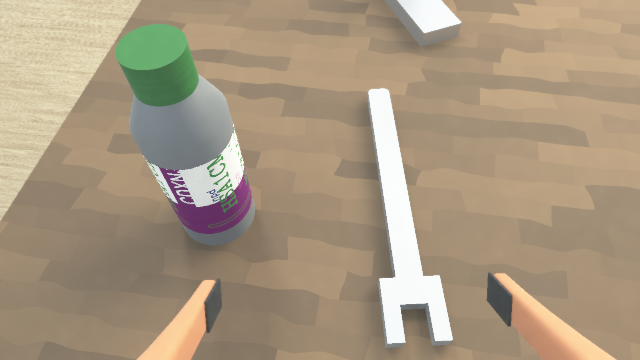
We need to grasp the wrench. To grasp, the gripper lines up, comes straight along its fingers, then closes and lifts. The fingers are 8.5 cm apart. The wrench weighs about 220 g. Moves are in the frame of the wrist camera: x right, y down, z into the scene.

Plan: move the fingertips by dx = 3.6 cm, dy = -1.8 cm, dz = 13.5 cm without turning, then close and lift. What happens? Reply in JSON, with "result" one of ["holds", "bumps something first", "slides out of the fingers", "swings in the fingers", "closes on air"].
{"result": "holds"}

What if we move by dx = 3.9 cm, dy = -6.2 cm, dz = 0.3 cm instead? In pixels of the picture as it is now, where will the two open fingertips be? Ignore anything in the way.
(342, 100) and (604, 94)

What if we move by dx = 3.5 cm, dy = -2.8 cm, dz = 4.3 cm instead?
(328, 199) and (533, 194)

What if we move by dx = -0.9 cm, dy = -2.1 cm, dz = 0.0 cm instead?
(193, 226) and (459, 220)

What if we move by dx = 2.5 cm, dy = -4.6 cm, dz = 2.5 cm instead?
(301, 152) and (528, 147)

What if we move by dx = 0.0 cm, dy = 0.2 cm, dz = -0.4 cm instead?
(218, 300) and (492, 294)

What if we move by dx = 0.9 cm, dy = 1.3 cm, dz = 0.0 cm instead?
(249, 333) and (515, 327)

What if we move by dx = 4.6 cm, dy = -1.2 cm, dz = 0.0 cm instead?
(365, 255) and (631, 249)

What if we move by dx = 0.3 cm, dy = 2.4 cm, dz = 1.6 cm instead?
(240, 348) and (480, 343)
